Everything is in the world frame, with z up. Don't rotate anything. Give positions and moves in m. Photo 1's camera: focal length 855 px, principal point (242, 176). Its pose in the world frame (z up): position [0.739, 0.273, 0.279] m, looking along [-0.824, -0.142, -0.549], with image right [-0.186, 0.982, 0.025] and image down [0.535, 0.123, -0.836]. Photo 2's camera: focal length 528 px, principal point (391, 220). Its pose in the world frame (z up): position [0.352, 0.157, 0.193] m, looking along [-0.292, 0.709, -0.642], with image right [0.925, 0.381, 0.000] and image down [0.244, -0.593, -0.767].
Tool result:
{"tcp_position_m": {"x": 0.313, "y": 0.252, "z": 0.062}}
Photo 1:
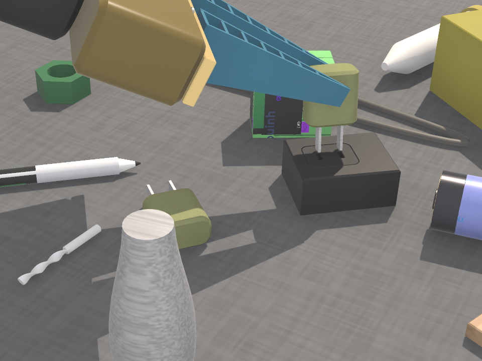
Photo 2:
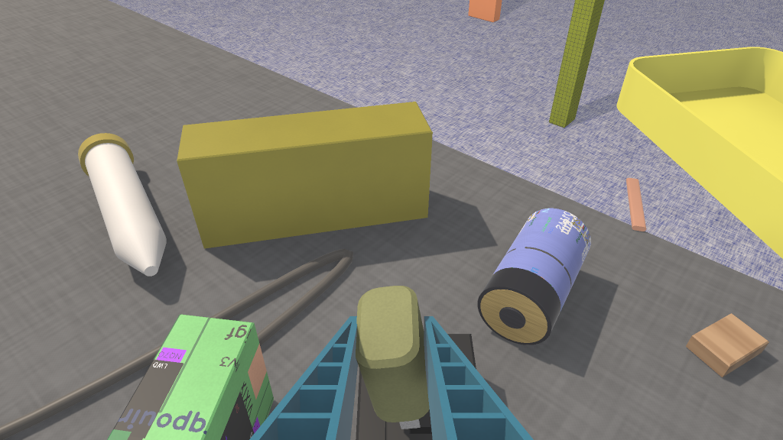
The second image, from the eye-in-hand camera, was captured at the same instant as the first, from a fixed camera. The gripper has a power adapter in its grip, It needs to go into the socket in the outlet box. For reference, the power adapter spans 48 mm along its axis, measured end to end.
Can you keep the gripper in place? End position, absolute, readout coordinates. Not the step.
{"x": 0.313, "y": 0.252, "z": 0.062}
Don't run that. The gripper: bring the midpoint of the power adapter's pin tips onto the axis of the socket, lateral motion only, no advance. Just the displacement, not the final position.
{"x": 0.003, "y": 0.001, "z": 0.000}
